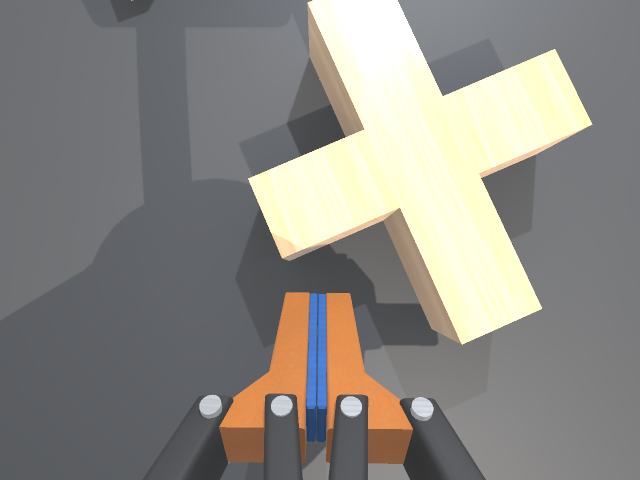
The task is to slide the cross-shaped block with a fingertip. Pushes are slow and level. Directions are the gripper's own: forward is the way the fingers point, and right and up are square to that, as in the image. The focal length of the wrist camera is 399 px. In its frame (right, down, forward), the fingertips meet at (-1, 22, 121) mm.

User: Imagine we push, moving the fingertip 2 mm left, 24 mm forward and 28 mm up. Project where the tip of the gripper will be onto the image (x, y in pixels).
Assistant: (312, 192)

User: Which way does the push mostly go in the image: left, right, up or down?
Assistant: up

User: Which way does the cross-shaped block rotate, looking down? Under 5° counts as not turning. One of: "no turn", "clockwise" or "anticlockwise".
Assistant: clockwise
